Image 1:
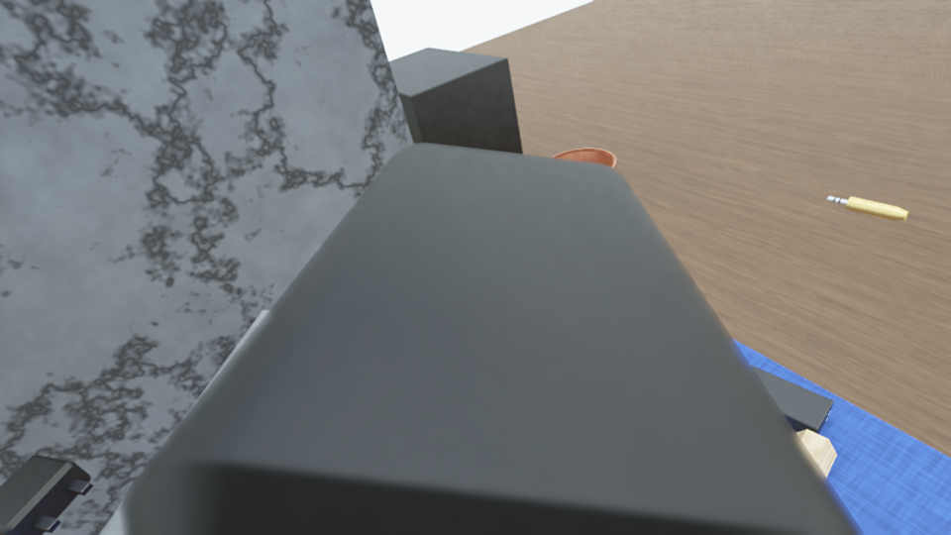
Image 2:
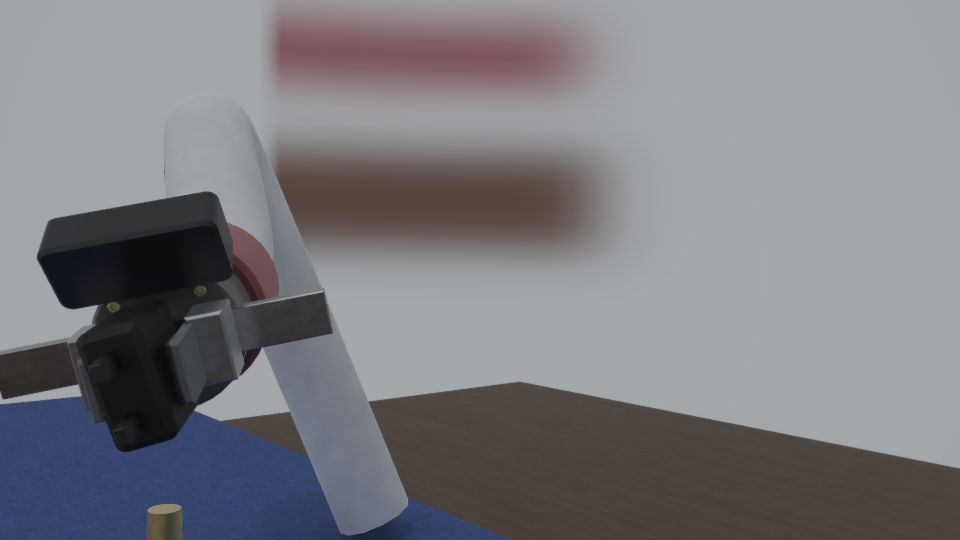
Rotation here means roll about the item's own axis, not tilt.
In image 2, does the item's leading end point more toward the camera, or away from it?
Toward
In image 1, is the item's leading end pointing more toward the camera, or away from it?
Away
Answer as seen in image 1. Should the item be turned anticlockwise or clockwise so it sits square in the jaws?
Anticlockwise
